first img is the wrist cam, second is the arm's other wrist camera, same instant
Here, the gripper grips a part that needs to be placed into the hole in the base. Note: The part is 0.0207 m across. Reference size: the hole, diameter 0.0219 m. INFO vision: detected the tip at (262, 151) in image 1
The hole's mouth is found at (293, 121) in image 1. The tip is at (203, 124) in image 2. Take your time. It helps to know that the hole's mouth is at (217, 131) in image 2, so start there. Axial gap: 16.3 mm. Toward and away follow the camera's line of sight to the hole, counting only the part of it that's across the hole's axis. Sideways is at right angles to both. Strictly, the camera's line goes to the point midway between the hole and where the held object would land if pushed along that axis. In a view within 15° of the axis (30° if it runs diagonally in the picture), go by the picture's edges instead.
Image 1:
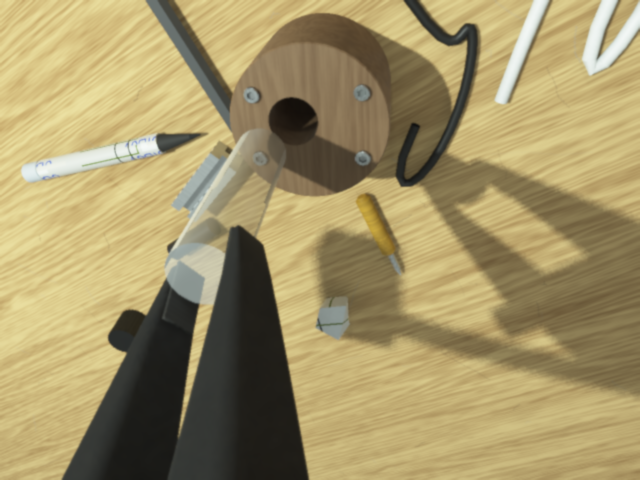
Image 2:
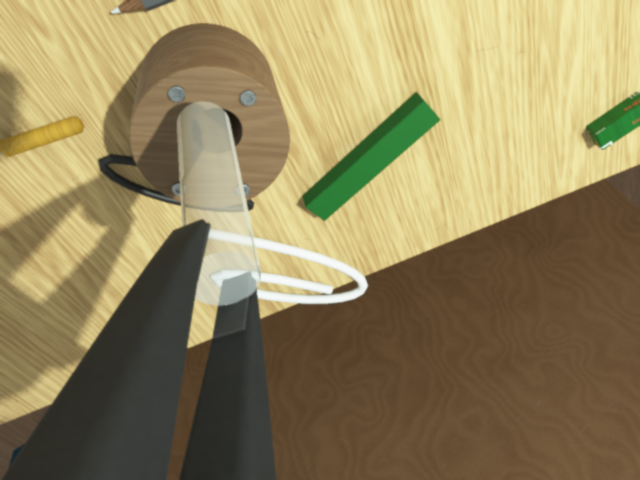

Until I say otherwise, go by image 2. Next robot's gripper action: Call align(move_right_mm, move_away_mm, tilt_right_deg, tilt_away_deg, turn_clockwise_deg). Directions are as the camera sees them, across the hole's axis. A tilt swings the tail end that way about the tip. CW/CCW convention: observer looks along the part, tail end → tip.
align(5.5, 11.5, -2, -2, 0)
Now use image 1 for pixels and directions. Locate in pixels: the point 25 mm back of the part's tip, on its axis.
(249, 177)
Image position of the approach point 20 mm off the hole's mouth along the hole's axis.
(285, 140)
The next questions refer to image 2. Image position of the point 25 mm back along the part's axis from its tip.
(207, 157)
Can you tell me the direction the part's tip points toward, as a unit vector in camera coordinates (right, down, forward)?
[-0.23, -0.65, 0.73]
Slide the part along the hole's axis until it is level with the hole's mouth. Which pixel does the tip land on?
(202, 106)
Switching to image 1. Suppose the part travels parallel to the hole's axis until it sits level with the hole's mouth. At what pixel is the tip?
(269, 135)
